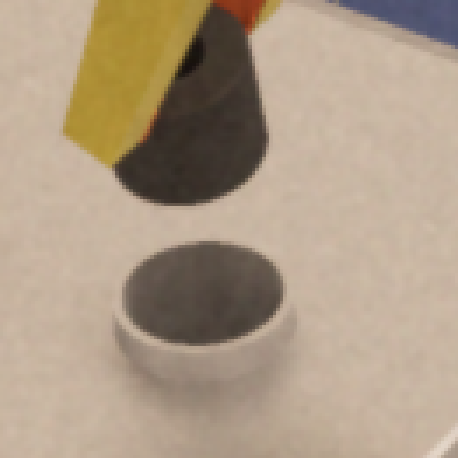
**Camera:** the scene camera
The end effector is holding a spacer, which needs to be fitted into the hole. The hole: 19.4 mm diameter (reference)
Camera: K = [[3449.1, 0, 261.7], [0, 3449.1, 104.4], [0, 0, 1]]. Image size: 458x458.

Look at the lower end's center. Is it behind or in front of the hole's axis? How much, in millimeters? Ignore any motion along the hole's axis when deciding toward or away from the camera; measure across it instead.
in front, 0.2 mm
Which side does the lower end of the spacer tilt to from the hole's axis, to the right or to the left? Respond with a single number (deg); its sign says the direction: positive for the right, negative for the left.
6
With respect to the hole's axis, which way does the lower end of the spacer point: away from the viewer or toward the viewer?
away
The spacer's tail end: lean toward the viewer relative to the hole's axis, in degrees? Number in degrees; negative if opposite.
10
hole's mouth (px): (202, 292)
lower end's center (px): (189, 146)
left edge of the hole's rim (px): (121, 299)
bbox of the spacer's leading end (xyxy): [110, 87, 268, 206]
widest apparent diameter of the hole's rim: 163 px
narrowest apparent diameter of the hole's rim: 103 px
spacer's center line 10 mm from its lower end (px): (175, 87)
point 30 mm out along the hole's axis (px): (186, 88)
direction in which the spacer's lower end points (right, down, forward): [0.14, 0.68, 0.73]
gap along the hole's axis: 22.0 mm
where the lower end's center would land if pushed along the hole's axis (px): (201, 293)
